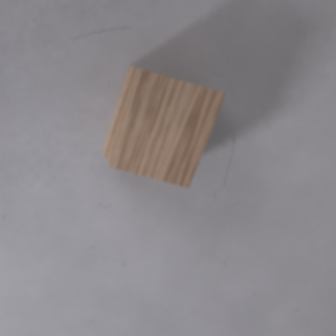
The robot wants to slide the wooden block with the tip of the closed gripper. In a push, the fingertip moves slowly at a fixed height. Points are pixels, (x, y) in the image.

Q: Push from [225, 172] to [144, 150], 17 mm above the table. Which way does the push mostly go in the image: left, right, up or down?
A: left

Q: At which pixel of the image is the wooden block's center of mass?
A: [158, 125]

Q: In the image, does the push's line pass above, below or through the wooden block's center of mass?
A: Below it

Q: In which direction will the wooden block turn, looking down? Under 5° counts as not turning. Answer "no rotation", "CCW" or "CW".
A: CW
